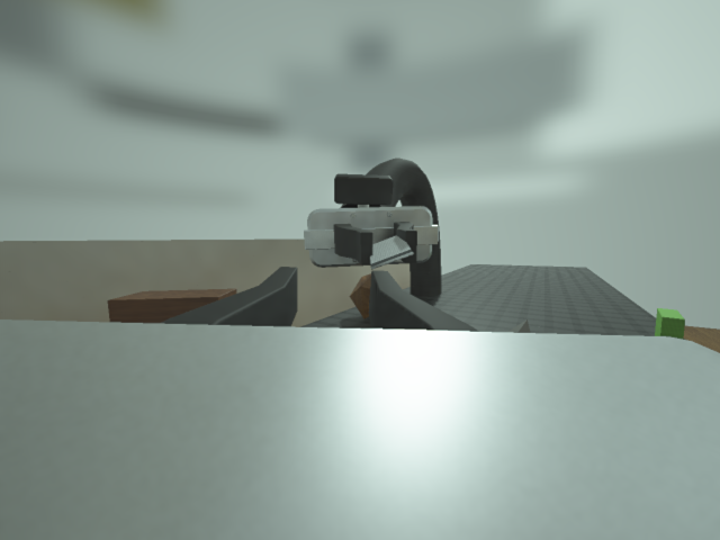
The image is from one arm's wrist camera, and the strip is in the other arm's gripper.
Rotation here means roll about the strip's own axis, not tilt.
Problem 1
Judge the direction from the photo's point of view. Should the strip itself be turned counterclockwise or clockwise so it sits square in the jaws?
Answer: Clockwise
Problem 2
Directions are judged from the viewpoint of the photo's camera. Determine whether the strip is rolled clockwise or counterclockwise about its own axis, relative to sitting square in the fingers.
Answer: Counterclockwise
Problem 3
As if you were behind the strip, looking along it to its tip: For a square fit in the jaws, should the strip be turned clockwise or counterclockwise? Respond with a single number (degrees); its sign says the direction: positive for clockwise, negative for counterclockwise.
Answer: -20
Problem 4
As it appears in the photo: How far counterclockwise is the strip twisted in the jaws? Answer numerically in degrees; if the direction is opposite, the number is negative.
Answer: 20
